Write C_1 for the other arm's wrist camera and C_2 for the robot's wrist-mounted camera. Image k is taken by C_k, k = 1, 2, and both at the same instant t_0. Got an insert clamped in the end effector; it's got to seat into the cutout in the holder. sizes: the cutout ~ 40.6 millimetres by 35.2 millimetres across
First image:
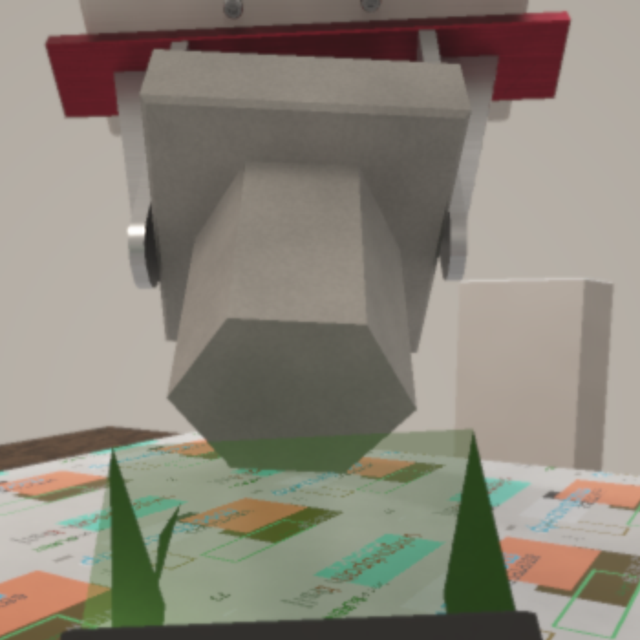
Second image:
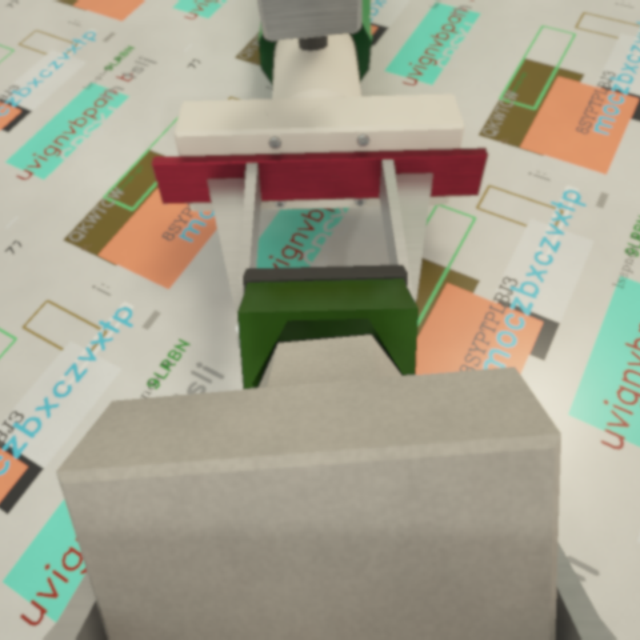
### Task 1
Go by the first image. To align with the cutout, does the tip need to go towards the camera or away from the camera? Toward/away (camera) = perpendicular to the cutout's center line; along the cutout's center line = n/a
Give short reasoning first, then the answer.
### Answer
The first image: tip at x=291, y=403, cutout at x=298, y=529
The second image: tip at x=332, y=410, cutout at x=328, y=382
Let g be the gap along the axis, d the offset away from the first image's camera, and s the offset to the right in the first image
s ≈ -0.4 mm
In the first image it looks 19.9 mm out along the axis: 0.82 g - 0.57 d = 19.9
In the second image it looks 6.3 mm out along the axis: 0.45 g + 0.89 d - 0.02 s = 6.3
Solving: g = 21.6 mm, d = -3.8 mm
=> Away

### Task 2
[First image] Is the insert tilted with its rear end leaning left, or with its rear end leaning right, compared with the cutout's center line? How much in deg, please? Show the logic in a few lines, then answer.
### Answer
Tip at x=291, y=403
50 mm back along its center line: x=298, y=221
If it were straight, that would be at x=286, y=225
The difference has a component of 12.0 px right
At about 4.98 px/mm, that's 12.0 / 4.98 = 2.4 mm
Its rear end leans asin(2.4 / 50) = 3° that way, so its tip points left
=> Right, 3 degrees

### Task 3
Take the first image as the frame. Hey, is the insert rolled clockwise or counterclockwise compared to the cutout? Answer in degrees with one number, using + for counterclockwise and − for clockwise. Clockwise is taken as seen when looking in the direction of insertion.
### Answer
+5

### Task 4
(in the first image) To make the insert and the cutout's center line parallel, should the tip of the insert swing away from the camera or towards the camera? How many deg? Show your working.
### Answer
Tip at x=291, y=403
50 mm back along its center line: x=298, y=221
If it were straight, that would be at x=286, y=225
The difference has a component of 3.6 px towards the camera
At about 4.32 px/mm, that's 3.6 / 4.32 = 0.8 mm
Its rear end leans asin(0.8 / 50) = 1° that way, so its tip points away from the camera
=> Towards, 1 degree
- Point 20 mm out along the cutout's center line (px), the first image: x=294, y=427
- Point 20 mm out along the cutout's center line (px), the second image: x=331, y=421
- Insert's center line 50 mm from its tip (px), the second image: x=328, y=580
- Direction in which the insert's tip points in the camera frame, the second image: [0.05, -0.34, 0.94]
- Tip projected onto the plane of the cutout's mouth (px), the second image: x=329, y=369
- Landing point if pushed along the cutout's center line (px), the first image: x=295, y=513
